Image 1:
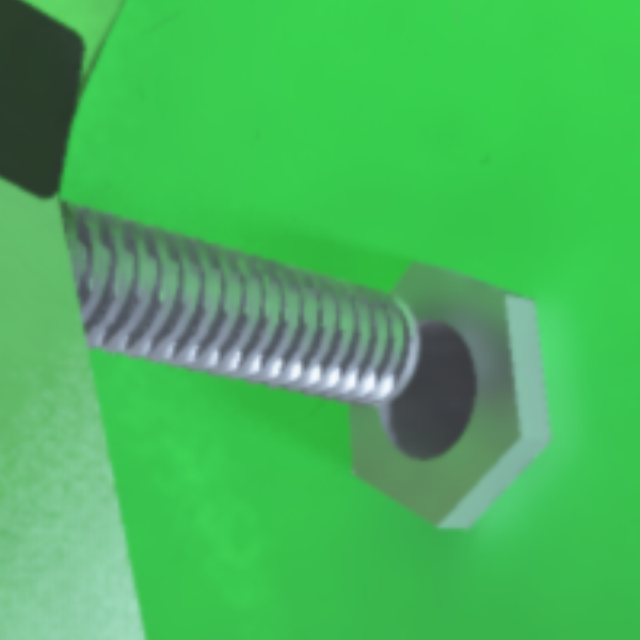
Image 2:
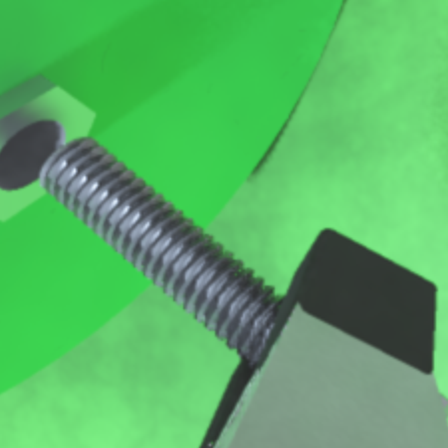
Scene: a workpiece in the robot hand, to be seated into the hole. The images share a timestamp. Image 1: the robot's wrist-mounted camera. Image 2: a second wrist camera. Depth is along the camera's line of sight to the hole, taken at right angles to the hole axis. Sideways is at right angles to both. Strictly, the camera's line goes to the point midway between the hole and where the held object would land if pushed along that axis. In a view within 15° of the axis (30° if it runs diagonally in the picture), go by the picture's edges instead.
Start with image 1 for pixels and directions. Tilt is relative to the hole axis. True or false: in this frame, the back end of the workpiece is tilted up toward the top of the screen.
True
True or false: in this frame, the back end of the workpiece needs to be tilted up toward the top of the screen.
False
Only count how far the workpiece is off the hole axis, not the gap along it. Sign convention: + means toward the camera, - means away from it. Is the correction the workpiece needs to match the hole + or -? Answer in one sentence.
The correction is +.
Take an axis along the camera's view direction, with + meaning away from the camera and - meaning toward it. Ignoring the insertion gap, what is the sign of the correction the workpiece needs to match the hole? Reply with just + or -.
-
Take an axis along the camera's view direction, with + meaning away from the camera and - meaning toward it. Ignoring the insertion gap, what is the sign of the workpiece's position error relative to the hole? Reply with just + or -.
+
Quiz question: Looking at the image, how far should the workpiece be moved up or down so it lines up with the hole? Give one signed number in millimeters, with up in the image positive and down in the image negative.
-2.1 mm
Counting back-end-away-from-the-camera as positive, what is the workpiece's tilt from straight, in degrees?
-3.7 degrees
